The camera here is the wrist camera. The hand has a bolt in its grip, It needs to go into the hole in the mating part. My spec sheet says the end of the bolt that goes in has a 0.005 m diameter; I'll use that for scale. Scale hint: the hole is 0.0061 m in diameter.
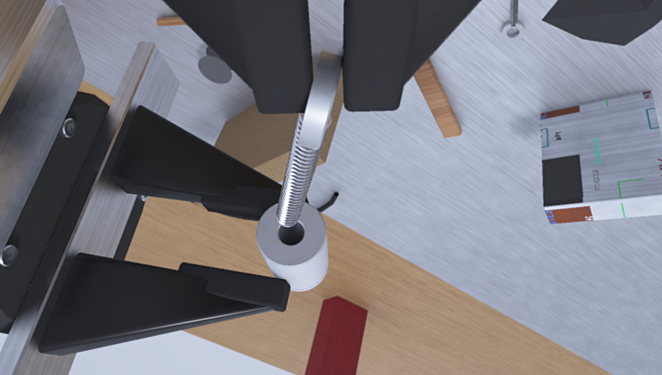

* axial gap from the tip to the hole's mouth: 10.6 mm
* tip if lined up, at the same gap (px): (286, 216)
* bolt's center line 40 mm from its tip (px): (322, 92)
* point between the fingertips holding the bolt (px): (328, 91)
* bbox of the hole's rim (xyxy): [278, 219, 304, 244]
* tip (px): (287, 216)
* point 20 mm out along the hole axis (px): (281, 200)

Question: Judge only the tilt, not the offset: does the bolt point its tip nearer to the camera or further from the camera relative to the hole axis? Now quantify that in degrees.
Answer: nearer, 2°

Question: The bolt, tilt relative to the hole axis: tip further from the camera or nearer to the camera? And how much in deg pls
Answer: nearer, 2°

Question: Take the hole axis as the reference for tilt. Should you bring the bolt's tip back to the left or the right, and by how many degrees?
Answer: The right, 13°

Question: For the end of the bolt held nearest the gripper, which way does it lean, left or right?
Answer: right
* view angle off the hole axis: 19°
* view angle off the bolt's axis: 26°
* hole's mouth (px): (291, 232)
